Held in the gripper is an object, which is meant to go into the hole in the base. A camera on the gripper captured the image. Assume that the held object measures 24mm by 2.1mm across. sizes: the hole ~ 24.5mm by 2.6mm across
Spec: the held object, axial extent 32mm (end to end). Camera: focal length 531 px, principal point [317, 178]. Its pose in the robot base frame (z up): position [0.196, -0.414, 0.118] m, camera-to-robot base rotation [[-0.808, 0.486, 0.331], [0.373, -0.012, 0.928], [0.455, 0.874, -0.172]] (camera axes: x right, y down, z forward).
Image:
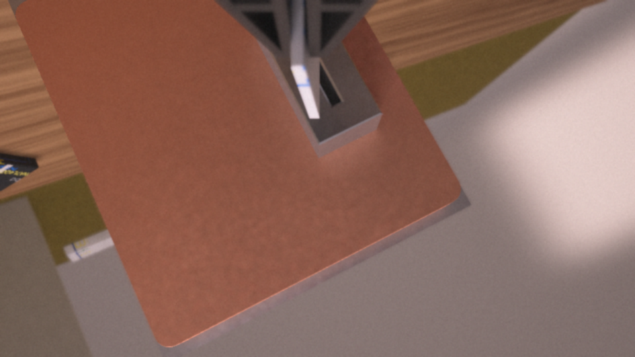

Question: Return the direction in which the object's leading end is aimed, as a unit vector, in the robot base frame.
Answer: [0.33, 0.94, -0.01]

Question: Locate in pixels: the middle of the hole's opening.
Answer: [313, 60]

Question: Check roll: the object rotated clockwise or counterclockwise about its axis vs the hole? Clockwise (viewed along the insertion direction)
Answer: Clockwise

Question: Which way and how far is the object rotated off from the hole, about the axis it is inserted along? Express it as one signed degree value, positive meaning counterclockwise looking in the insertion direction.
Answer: -27°

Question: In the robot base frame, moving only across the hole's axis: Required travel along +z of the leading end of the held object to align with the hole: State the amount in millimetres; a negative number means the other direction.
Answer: -6.3

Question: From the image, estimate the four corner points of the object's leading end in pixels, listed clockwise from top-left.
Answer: [309, 14], [319, 13], [319, 118], [309, 118]

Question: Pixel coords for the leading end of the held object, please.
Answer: [314, 65]

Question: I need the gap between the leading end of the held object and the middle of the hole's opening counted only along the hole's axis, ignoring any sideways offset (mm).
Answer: 13.4 mm

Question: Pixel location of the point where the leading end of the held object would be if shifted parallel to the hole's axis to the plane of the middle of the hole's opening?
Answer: [314, 87]

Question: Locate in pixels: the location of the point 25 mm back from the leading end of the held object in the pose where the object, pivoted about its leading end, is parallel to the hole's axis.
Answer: [313, 7]

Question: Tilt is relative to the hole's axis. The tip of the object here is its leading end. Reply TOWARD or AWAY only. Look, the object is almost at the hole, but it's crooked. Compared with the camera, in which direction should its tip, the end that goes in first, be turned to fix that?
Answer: TOWARD

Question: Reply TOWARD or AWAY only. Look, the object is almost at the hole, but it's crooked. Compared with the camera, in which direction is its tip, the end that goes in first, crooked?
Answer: AWAY

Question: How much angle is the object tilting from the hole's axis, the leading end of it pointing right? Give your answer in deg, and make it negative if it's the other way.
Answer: 5

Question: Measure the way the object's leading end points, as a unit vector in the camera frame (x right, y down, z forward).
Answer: [0.08, 0.14, 0.99]

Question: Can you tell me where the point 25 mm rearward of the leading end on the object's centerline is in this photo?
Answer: [302, 14]

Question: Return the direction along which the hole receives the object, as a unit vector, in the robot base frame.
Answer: [0.42, 0.91, 0.00]

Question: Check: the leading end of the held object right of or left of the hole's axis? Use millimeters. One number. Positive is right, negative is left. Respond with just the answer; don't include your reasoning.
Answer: 0.2

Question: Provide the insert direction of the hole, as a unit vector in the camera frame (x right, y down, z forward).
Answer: [0.00, 0.19, 0.98]

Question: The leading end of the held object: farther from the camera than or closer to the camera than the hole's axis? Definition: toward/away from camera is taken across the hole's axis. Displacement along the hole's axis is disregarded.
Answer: Closer
